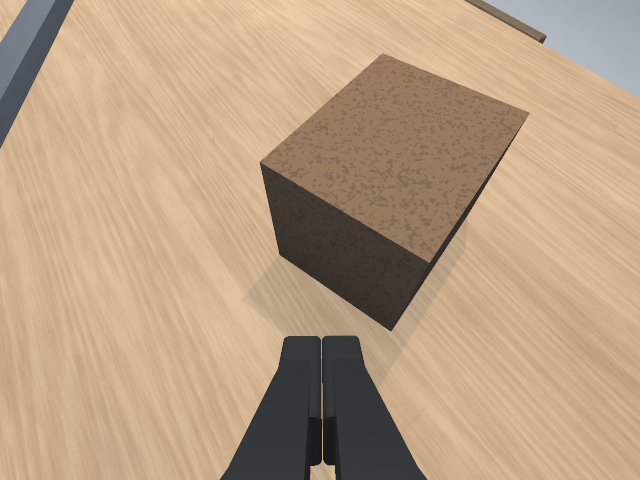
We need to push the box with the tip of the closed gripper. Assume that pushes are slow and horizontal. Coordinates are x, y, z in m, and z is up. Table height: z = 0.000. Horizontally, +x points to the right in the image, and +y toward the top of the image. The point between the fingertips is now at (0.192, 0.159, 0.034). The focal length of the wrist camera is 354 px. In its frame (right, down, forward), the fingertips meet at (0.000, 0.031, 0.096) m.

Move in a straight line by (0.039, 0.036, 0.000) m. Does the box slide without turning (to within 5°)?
No.

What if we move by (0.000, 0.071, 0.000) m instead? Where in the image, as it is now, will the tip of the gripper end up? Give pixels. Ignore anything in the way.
(321, 161)

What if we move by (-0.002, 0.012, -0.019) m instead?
(315, 333)
